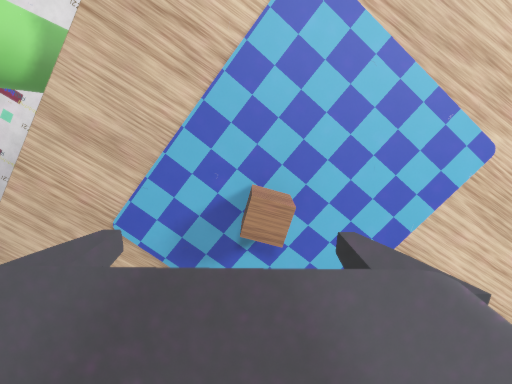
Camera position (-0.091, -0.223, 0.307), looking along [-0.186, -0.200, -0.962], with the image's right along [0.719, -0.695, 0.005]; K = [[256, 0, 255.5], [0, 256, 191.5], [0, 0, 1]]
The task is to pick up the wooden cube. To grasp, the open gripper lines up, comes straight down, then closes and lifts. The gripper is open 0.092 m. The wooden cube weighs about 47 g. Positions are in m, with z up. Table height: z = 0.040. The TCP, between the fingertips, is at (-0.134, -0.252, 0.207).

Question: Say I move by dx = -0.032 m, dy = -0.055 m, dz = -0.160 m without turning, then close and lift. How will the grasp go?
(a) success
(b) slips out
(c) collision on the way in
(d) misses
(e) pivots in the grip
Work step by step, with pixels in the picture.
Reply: Open fingertips: (217, 225) and (301, 225)
Their height above the table: 0.007 m
Way in: clear.
The fingers overlap it by 0.036 m from their tips.
Width at the pads: 0.044 m
Once gripped, the pads press on it about 10° from head-on.
Weight: about 47 g
Center of mass: (266, 214), 0.019 m horizontally from the middle of where it's gripped
The pads can hold that.
Answer: a

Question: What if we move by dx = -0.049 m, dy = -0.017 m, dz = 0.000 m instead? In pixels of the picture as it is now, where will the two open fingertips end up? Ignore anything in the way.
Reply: (86, 327) and (278, 329)

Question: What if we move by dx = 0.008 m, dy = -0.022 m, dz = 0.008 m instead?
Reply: (169, 271) and (392, 273)
